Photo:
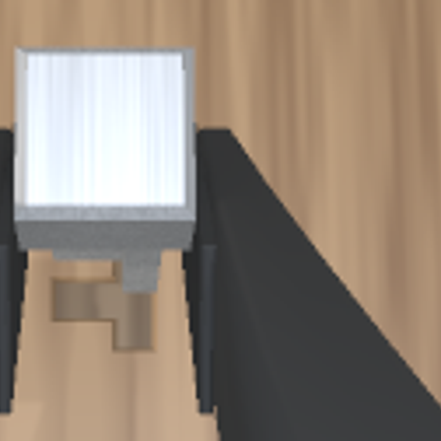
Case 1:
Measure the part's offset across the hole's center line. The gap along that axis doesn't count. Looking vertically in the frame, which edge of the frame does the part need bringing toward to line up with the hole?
The bottom edge
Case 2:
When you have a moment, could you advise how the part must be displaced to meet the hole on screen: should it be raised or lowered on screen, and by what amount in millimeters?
Lowered, 1 mm
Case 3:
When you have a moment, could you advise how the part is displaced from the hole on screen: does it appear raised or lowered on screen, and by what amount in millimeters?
Raised, 1 mm
